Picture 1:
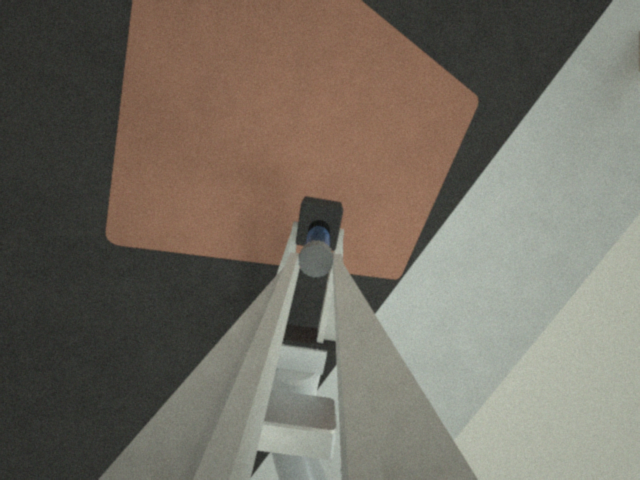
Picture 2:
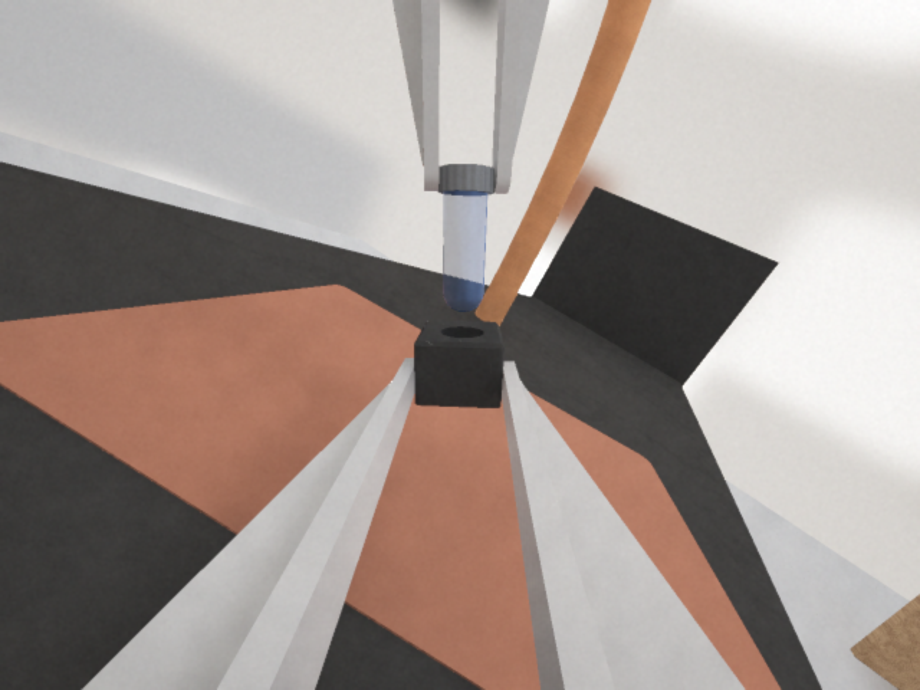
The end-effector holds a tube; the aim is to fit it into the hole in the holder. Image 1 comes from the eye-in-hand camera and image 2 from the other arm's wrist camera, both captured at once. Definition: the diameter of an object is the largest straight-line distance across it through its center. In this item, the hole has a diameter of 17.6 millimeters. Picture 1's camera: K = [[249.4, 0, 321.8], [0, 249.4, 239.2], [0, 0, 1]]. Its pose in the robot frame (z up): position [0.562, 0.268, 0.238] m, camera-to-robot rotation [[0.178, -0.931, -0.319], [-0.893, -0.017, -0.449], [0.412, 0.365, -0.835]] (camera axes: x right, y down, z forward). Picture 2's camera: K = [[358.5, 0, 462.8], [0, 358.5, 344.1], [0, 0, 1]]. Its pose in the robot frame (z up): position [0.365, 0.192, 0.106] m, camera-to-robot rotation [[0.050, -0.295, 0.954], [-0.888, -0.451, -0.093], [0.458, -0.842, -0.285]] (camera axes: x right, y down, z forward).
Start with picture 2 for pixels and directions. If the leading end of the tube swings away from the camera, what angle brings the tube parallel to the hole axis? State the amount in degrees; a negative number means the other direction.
0
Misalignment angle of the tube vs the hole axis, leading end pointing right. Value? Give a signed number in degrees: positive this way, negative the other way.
0
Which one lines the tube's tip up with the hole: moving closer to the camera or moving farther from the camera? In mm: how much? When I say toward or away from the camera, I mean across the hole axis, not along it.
0 mm
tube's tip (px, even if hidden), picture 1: (318, 234)
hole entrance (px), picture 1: (319, 230)
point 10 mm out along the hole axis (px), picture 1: (318, 234)
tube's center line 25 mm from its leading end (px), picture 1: (317, 245)
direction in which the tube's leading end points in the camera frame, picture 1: [0.02, -0.32, 0.95]
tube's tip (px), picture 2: (462, 311)
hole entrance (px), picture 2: (462, 332)
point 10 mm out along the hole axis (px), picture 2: (462, 307)
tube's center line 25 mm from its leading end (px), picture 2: (464, 246)
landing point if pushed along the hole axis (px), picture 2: (462, 332)
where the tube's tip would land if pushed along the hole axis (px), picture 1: (319, 230)
